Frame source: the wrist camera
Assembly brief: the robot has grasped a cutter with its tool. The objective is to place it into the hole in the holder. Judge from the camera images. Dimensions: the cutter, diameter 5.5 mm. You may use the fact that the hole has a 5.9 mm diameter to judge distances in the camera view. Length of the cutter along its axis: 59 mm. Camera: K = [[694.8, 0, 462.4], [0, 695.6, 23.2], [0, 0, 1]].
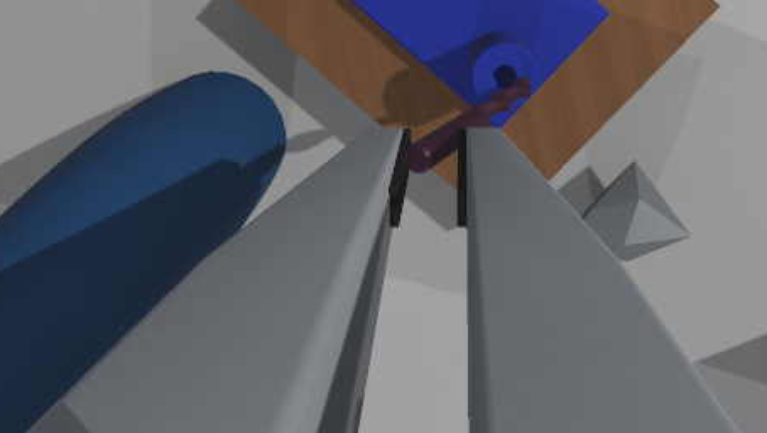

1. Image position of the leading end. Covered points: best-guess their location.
(526, 86)
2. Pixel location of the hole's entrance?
(504, 76)
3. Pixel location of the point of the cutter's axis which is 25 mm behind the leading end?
(489, 111)
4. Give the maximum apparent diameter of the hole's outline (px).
23
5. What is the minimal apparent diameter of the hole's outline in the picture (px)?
22
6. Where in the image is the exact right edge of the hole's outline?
(516, 76)
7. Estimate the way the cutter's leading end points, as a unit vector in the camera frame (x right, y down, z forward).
[0.41, -0.14, 0.90]
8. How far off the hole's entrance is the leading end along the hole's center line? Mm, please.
Unclear from nearly end-on: about 0 to 17 mm. A side view would help.
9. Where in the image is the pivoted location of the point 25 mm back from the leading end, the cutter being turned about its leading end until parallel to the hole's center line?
(537, 116)
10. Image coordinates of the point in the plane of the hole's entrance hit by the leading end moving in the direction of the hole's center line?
(526, 85)
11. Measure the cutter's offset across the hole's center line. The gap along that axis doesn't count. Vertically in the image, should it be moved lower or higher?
Higher
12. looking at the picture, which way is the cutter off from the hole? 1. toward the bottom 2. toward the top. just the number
1
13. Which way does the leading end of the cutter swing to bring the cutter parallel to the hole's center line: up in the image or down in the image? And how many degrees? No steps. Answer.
1 degree up
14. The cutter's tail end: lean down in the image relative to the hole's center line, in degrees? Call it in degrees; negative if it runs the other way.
-1
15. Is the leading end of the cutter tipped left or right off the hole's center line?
Right
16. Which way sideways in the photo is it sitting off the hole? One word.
right
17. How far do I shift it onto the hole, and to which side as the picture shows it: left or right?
5 mm to the left
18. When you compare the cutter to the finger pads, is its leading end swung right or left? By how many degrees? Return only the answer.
24 degrees right
